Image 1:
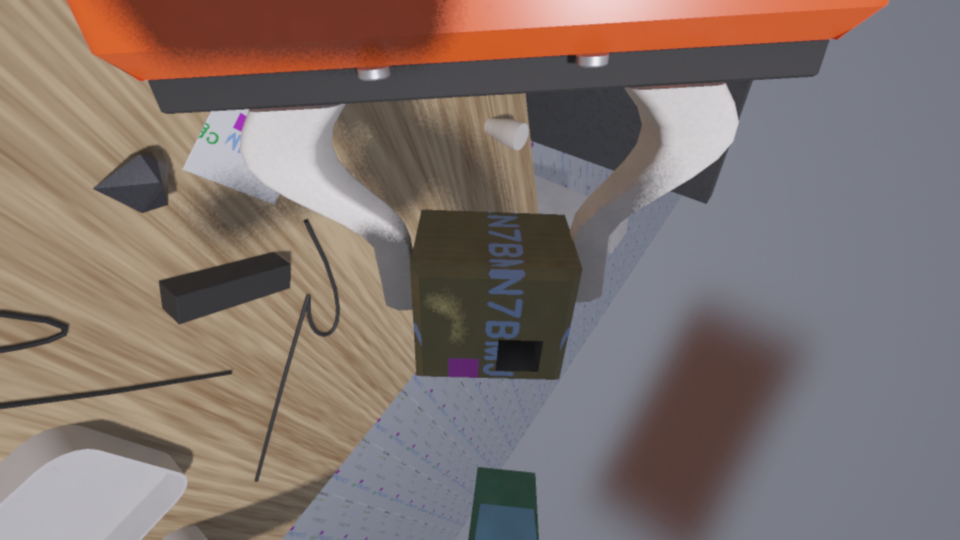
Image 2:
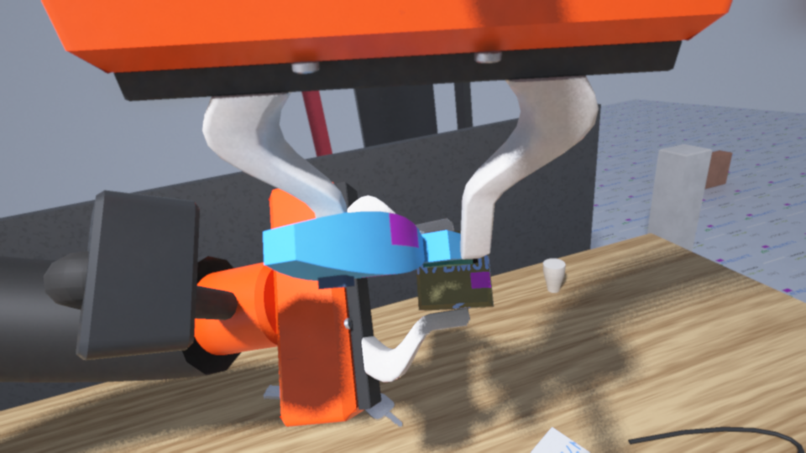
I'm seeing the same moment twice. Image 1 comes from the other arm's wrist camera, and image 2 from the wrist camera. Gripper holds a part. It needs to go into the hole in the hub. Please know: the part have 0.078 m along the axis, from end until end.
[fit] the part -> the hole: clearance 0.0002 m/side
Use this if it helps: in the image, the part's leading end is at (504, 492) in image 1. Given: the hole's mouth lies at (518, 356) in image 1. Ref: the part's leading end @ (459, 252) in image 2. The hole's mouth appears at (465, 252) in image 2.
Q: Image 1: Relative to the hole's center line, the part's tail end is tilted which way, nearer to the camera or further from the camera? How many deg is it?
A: Nearer, 21°
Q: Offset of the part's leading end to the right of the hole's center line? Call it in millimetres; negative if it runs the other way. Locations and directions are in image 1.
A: -4.7
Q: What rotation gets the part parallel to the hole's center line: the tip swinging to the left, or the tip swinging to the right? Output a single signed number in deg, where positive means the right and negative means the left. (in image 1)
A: -3
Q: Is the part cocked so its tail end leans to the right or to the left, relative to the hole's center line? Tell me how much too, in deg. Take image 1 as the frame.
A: Left, 3°
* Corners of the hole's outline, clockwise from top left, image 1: (498, 339), (543, 340), (538, 371), (495, 370)
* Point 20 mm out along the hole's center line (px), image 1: (526, 434)
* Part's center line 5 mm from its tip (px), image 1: (503, 515)
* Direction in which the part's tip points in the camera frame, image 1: [0.08, -0.25, 0.97]
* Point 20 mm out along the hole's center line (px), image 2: (461, 244)
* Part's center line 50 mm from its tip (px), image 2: (372, 248)
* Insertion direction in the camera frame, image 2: [0.25, 0.22, 0.94]
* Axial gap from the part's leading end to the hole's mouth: 31.1 mm
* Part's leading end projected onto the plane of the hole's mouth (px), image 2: (467, 263)
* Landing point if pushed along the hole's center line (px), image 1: (497, 356)
